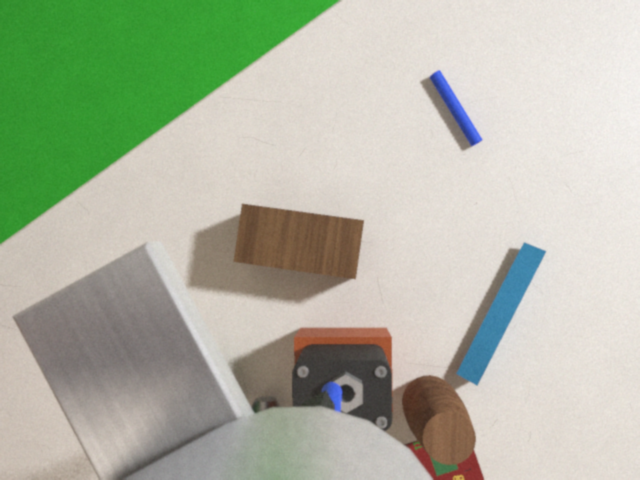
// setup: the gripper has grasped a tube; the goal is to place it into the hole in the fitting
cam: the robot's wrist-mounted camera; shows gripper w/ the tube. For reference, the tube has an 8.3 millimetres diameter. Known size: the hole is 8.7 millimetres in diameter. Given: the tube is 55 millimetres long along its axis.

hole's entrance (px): (345, 393)
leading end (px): (331, 392)
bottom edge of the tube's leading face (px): (331, 402)
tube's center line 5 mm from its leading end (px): (331, 395)
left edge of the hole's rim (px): (336, 393)
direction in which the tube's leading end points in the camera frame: [0.06, 0.04, 1.00]
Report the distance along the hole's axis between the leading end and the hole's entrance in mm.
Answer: Unclear from nearly end-on: roughly 33 to 61 mm. A side view would settle it.
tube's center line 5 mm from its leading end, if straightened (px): (331, 395)
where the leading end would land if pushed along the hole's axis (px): (334, 373)
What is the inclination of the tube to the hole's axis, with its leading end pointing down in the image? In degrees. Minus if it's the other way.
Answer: +1
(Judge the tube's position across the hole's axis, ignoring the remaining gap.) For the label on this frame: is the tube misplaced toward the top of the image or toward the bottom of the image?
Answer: Top
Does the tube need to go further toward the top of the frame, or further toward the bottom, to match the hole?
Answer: Further toward the bottom
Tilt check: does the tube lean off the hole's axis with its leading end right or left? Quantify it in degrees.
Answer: 0°
